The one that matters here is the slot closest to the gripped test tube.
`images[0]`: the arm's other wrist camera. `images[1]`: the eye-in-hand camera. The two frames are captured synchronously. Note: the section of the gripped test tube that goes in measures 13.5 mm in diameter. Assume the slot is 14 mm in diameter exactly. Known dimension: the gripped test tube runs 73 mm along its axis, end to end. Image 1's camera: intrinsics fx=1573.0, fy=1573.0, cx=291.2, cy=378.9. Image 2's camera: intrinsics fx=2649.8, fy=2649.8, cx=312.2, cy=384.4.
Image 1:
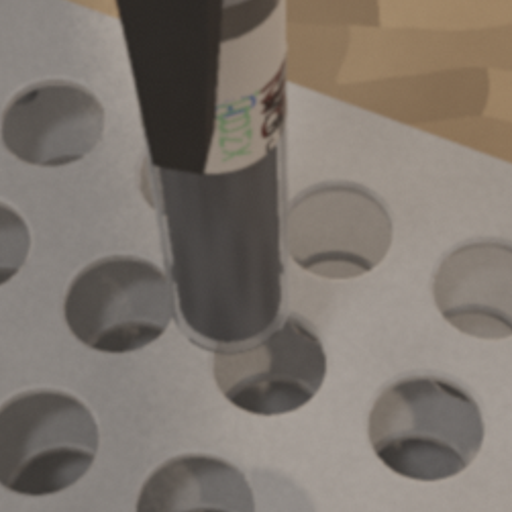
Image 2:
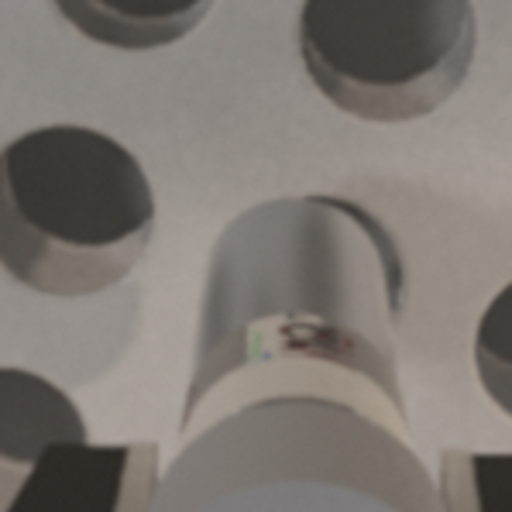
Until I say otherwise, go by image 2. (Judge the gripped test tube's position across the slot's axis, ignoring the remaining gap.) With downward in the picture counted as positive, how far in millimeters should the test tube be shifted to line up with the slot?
+3.8 mm
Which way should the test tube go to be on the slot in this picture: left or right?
right
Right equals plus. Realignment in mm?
1.7 mm
